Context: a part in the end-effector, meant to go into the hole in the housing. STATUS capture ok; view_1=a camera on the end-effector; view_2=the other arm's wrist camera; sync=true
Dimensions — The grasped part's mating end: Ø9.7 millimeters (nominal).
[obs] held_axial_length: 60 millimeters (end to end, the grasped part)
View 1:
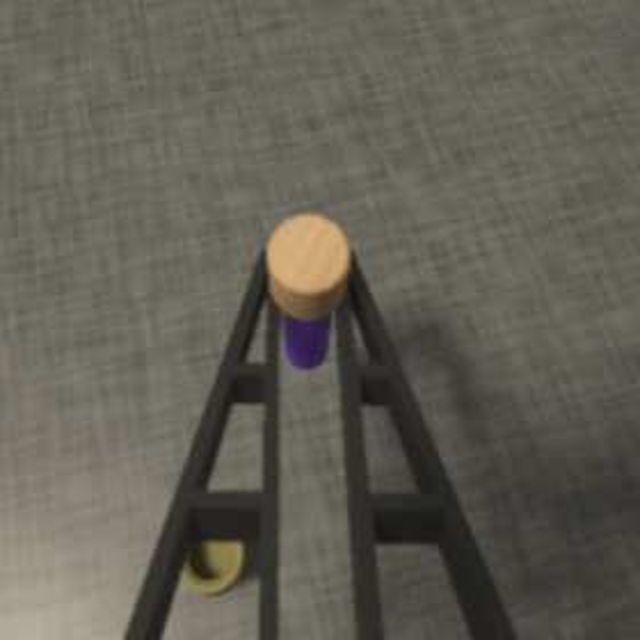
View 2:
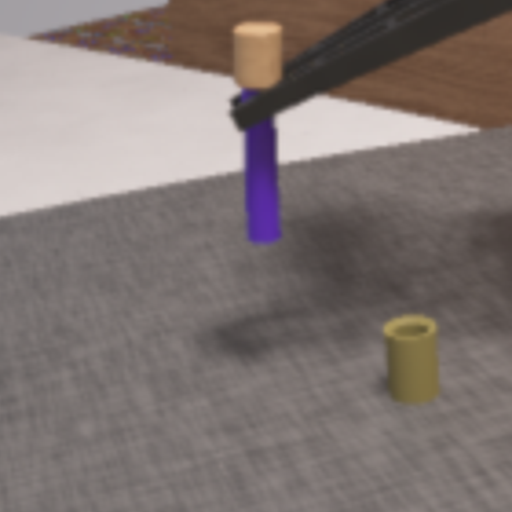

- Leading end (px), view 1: (306, 347)
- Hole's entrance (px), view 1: (208, 553)
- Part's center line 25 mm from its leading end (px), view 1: (307, 315)
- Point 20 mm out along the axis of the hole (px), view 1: (201, 545)
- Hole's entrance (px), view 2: (409, 327)
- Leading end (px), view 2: (264, 236)
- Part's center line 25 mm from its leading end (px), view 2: (260, 152)
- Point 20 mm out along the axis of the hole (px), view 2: (405, 260)
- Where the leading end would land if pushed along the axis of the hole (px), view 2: (271, 312)
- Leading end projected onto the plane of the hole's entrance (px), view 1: (303, 375)

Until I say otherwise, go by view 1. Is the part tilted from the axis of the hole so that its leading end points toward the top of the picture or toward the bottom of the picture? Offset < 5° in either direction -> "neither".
neither

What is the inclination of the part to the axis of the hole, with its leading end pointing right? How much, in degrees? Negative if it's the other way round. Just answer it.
+2

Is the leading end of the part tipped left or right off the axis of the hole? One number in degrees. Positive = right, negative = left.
+2

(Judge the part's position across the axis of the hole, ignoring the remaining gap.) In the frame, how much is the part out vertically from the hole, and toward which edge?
38.1 mm, toward the top edge

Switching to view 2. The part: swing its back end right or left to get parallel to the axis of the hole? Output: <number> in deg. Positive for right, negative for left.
-2
